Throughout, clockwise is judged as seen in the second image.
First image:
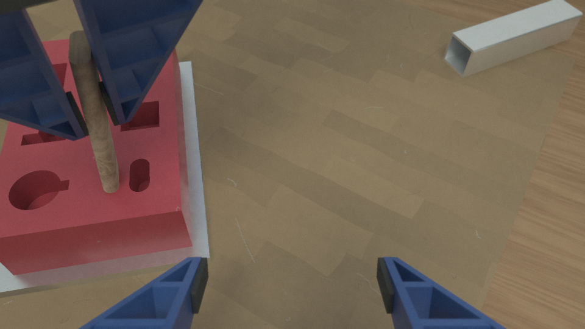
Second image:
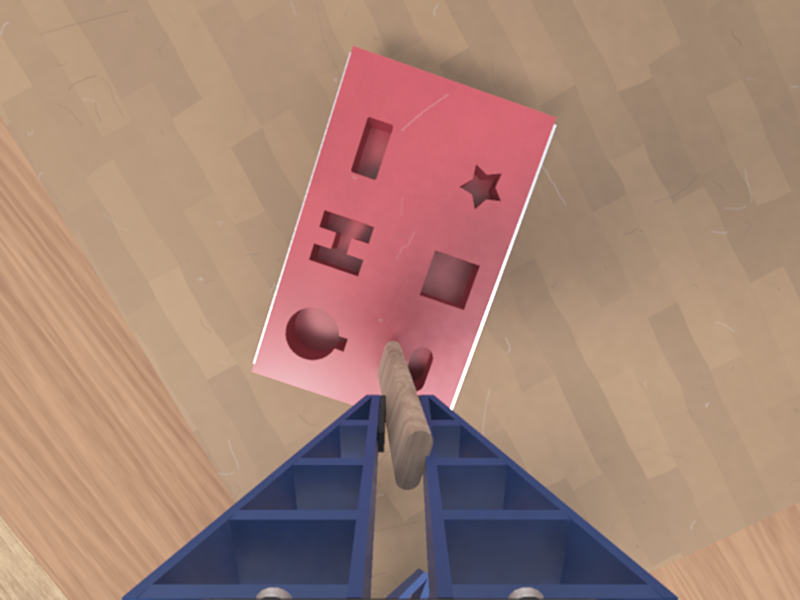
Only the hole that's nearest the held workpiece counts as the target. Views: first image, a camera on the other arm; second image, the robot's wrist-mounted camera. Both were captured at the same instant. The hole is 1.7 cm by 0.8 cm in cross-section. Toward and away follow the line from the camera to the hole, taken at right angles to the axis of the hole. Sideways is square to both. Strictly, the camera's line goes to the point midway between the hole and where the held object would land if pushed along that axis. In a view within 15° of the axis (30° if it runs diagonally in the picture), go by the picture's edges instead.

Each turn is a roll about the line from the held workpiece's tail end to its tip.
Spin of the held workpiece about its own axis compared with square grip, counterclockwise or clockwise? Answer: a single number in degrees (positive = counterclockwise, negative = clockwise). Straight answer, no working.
-16.5

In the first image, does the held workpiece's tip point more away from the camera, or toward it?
away
